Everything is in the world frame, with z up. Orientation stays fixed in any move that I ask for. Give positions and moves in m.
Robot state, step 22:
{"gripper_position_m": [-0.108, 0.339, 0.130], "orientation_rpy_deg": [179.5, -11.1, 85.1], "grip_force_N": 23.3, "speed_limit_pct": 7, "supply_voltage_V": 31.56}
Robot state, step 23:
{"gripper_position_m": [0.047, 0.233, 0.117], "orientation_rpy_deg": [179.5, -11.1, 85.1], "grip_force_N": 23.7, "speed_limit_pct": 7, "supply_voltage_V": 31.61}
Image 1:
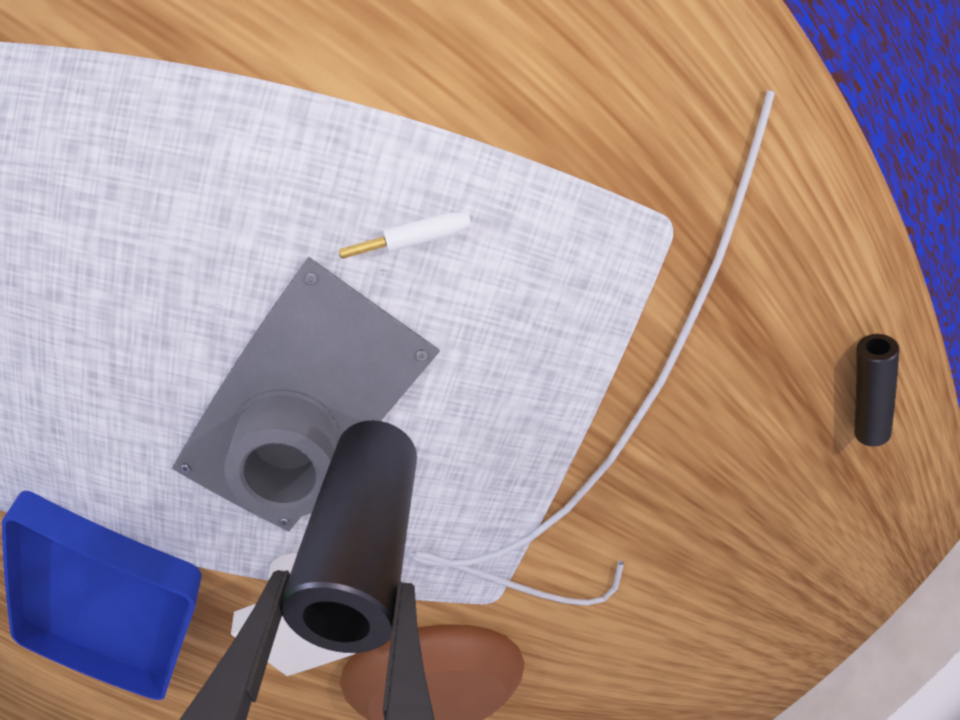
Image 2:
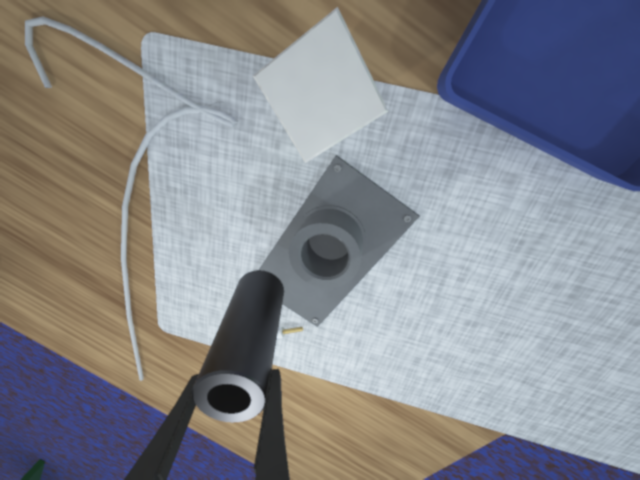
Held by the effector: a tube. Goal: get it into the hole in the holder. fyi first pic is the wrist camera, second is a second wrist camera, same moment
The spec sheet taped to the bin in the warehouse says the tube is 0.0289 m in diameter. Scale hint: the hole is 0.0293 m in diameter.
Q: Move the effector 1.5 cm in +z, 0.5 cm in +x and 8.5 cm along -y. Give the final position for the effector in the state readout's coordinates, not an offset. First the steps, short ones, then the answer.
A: Now at [0.047, 0.233, 0.117]
Move by [0.005, -0.085, 0.015]
x: 0.047 + 0.005 = 0.052
y: 0.233 - 0.085 = 0.148
z: 0.117 + 0.015 = 0.132
Final answer: [0.052, 0.148, 0.132]

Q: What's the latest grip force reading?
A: 23.7 N

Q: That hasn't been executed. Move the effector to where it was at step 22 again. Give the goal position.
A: [-0.108, 0.339, 0.130]

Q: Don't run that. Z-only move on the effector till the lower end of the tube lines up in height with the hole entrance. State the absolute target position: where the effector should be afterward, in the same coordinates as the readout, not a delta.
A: [0.047, 0.233, 0.105]
